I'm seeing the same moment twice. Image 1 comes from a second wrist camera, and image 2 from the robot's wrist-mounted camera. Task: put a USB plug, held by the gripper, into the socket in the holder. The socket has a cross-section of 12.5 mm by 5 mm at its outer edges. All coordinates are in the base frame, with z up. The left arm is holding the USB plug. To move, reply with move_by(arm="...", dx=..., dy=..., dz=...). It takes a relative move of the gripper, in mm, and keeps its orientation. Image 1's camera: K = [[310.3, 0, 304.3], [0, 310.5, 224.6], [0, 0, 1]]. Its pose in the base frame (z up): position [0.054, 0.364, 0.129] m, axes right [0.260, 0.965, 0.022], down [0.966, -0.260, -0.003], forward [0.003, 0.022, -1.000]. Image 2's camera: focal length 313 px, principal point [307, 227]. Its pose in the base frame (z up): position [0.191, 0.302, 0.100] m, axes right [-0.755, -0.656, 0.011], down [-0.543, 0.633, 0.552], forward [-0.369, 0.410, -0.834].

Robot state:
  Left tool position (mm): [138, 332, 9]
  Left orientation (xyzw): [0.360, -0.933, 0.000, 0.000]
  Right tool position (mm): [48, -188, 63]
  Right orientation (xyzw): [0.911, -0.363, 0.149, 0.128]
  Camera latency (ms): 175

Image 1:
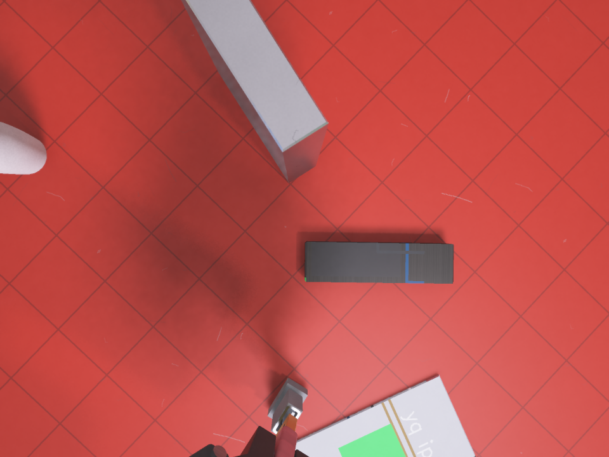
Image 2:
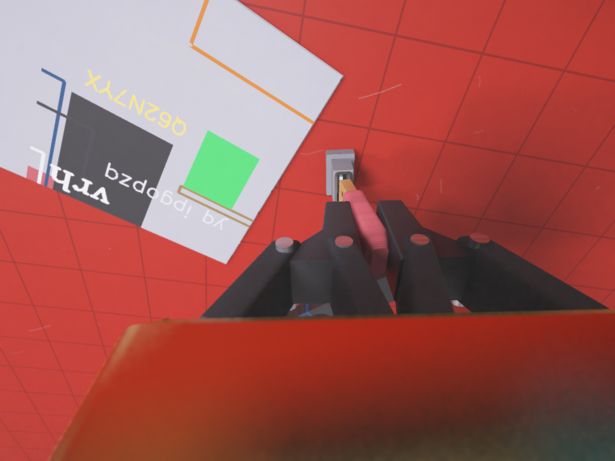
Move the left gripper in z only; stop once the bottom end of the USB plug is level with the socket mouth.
move_by(arm="left", dx=0, dy=0, dz=-4)
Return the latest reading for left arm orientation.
[0.360, -0.933, 0.000, 0.000]
